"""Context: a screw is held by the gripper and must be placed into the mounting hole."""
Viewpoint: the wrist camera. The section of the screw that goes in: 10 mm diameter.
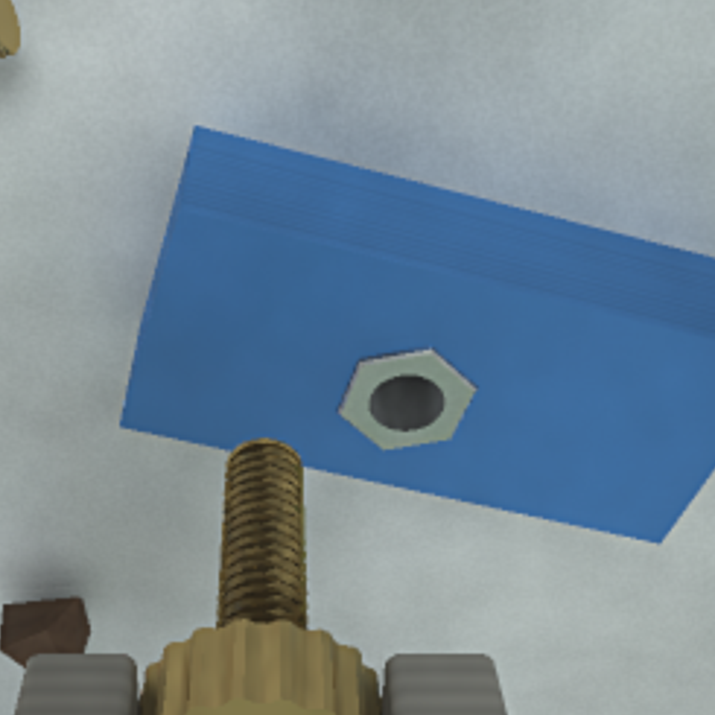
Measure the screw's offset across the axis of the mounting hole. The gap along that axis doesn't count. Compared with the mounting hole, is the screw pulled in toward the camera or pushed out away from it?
Pulled in
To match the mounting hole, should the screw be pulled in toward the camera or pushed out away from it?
Pushed out
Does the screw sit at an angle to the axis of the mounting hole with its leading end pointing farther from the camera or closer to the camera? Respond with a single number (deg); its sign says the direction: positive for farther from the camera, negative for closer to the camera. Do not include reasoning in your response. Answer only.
0
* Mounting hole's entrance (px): (406, 403)
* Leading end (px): (264, 464)
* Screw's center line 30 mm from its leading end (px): (261, 689)
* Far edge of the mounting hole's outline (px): (407, 431)
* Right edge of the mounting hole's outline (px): (445, 401)
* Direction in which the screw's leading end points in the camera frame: [0.01, -0.49, 0.87]
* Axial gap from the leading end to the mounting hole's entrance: 16.0 mm
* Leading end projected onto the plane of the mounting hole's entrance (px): (266, 378)
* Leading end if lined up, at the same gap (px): (420, 491)
